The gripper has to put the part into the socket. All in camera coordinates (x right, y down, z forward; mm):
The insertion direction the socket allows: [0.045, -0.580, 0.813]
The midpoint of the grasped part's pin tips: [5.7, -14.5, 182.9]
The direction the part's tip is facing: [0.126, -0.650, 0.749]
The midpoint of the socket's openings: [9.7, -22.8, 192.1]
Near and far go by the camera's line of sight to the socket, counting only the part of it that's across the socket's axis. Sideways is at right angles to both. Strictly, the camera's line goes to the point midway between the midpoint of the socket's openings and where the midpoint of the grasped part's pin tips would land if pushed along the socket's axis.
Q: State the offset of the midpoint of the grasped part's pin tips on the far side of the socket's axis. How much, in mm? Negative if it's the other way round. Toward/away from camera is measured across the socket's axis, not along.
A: +1
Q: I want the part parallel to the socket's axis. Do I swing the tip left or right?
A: Left
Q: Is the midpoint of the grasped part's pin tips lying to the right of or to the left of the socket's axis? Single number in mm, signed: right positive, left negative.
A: -3
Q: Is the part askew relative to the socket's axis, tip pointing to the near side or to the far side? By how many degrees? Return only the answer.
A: 5.4° to the near side
